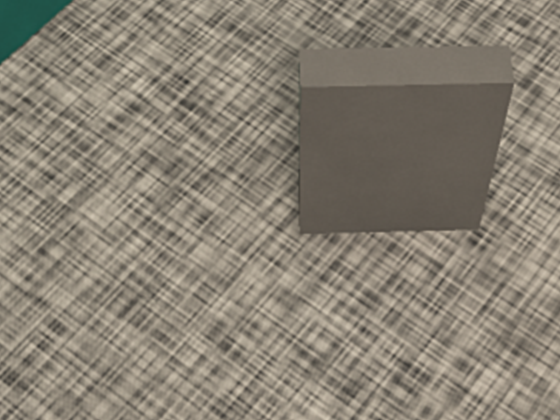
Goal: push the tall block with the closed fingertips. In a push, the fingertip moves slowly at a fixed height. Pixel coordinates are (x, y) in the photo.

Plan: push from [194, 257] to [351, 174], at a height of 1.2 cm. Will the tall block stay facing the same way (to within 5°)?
No
